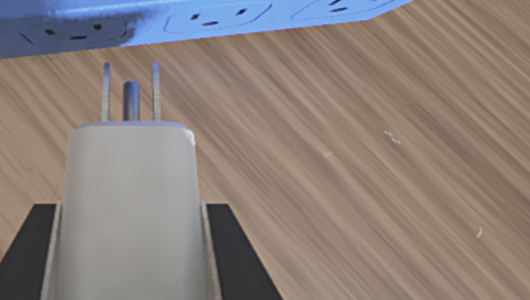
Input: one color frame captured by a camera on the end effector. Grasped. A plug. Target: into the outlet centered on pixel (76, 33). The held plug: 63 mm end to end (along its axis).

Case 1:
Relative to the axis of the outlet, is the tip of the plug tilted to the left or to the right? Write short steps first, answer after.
Tip at [131, 75]
50 mm back along its center line: [131, 298]
If it were straight, that would be at [154, 283]
The difference has a component of 26.8 px to the left
At about 4.46 px/mm, that's 26.8 / 4.46 = 6.0 mm
Its rear end leans asin(6.0 / 50) = 7° that way, so its tip points to the right
Answer: right

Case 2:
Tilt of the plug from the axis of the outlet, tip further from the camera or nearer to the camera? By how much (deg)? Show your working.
If it were straight, the plug would be seen about 84° from end-on
It's seen about 66° from end-on
Its rear end leans 84 - 66 = 18° nearer to the camera, so its tip points further from the camera
Answer: further, 18°

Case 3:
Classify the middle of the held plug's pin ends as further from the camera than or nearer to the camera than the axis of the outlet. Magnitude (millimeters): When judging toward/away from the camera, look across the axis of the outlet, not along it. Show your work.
Tip at [131, 75], outlet at [76, 33]
Gap along the axis ≈ 12.7 mm
Pushed straight in, it lands at [126, 30]
Its miss has a component of 1.3 px further from the camera
Scale that way ≈ 0.75 px/mm
Offset = 1.3 / 0.75 = 1.7 mm
Answer: further, 1.7 mm

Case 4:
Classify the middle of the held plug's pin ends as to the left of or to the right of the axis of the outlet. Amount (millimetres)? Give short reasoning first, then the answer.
Tip at [131, 75], outlet at [76, 33]
Gap along the axis ≈ 12.7 mm
Pushed straight in, it lands at [126, 30]
Its miss has a component of 50.2 px to the right
Scale that way ≈ 3.56 px/mm
Offset = 50.2 / 3.56 = 14.1 mm
Answer: right, 14.1 mm

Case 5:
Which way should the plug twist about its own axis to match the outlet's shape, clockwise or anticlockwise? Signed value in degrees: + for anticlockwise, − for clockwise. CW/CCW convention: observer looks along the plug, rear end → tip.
0
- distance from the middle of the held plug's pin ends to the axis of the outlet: 14.2 mm
